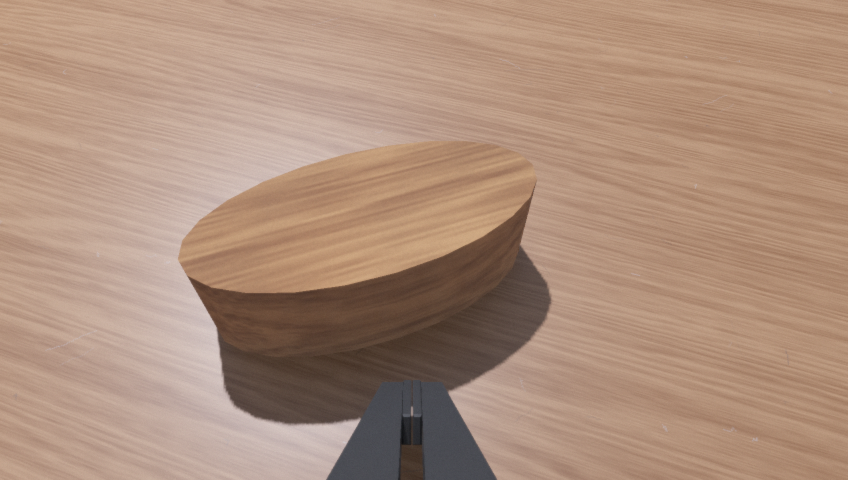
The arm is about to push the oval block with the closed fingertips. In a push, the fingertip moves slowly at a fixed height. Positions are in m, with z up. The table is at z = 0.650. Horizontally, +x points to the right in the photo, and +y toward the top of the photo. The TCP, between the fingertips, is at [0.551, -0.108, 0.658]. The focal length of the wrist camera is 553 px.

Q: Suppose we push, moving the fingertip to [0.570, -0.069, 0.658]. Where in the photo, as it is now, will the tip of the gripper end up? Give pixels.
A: [475, 275]

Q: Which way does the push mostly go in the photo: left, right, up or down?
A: up

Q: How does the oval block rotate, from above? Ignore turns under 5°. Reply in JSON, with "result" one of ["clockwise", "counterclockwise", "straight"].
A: {"result": "counterclockwise"}

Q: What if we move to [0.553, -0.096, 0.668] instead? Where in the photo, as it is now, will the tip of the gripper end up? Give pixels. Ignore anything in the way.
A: [420, 336]

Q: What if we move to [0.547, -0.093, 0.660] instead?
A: [398, 341]

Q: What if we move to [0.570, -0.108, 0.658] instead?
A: [480, 393]
